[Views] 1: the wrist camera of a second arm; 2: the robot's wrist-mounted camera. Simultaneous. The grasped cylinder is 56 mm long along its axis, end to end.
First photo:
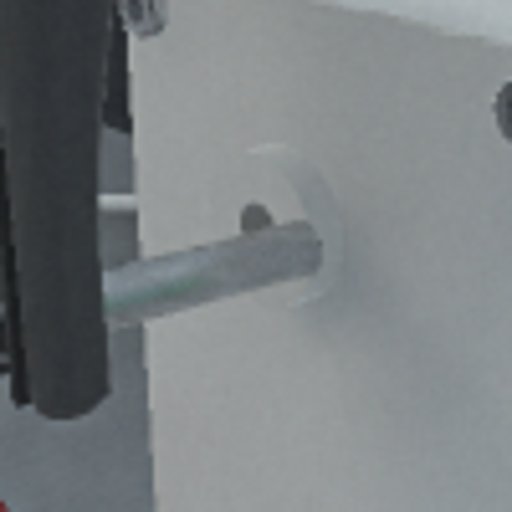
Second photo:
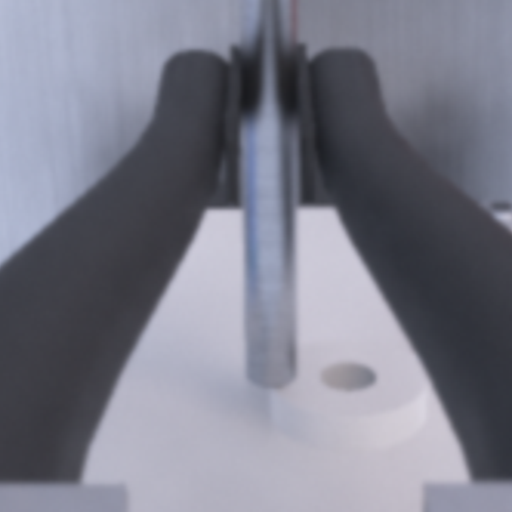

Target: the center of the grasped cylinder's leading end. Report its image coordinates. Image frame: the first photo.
(308, 246)
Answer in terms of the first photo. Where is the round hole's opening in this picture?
(258, 231)
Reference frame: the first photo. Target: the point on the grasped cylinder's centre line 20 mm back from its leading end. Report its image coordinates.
(149, 288)
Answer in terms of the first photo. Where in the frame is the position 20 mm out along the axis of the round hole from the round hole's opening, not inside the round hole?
(103, 278)
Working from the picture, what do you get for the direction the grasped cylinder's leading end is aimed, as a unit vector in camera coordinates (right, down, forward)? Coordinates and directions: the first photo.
[0.75, -0.21, 0.63]
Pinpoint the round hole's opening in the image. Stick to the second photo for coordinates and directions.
(347, 376)
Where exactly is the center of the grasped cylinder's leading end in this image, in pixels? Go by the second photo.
(271, 377)
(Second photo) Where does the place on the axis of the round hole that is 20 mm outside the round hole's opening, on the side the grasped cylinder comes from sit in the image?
(349, 213)
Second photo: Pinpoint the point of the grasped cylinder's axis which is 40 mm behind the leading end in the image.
(268, 40)
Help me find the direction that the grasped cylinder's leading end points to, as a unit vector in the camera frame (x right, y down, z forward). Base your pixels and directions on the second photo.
[0.03, 0.91, 0.41]
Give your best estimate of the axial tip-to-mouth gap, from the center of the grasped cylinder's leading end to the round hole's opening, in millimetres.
0 mm
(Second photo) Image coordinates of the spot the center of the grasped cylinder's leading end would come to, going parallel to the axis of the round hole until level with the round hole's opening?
(271, 379)
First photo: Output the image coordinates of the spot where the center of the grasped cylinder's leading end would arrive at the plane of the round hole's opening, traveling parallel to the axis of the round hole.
(310, 245)
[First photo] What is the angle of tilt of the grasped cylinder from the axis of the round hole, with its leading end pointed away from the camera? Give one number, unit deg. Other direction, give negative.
1
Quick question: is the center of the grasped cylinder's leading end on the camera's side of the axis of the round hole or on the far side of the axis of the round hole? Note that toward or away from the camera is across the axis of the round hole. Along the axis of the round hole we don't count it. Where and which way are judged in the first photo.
camera's side
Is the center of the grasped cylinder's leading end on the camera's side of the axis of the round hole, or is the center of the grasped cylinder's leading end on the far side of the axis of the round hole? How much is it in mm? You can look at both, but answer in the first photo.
camera's side, 8 mm
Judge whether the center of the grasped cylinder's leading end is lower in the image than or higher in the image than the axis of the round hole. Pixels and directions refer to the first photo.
lower
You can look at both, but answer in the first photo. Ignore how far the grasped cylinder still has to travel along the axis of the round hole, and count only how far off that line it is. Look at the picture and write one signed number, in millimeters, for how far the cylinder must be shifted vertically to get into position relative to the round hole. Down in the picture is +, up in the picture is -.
-3 mm
